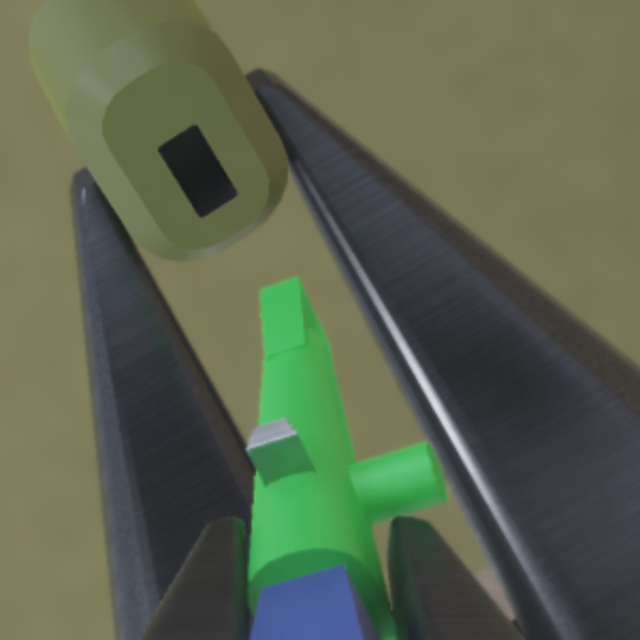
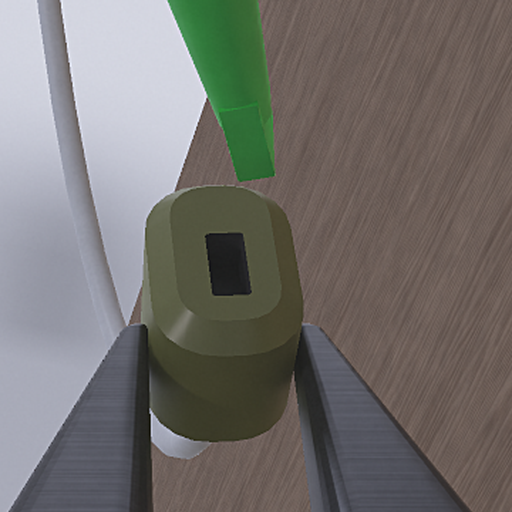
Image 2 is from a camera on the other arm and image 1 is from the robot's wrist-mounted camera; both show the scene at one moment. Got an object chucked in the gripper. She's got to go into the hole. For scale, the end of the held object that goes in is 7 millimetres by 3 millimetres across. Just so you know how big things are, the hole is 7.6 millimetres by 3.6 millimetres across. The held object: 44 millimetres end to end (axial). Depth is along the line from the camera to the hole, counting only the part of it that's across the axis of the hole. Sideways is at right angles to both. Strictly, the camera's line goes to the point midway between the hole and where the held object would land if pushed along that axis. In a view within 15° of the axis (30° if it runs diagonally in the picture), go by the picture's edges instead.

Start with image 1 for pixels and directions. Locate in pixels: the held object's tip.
(295, 317)
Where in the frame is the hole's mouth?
(198, 171)
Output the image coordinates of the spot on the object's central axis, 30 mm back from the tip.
(321, 609)
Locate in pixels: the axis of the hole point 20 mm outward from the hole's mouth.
(275, 296)
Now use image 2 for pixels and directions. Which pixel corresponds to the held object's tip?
(256, 149)
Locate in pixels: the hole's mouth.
(227, 263)
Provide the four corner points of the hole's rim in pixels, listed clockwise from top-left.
(204, 233), (242, 232), (252, 294), (212, 296)
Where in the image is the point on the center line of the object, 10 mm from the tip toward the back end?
(231, 57)
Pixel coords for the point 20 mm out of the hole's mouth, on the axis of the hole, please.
(246, 101)
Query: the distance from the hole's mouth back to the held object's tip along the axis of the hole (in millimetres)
18.2 mm
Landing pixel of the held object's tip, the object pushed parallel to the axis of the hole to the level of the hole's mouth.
(237, 294)
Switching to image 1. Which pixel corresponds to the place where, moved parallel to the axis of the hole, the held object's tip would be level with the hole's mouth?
(224, 202)
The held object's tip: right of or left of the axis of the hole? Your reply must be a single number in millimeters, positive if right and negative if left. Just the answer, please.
0.5
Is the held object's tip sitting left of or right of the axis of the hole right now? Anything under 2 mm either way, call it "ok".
ok
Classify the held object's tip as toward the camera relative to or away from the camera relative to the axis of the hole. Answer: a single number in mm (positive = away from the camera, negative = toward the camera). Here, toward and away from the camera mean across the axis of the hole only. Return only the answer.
3.7
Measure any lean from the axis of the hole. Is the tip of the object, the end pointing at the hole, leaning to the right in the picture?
Yes
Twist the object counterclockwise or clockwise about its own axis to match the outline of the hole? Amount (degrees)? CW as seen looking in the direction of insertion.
counterclockwise, 5 deg
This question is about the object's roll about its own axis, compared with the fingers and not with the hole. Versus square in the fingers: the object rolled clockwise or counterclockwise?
counterclockwise
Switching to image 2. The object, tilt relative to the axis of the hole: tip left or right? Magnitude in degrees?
right, 16 deg
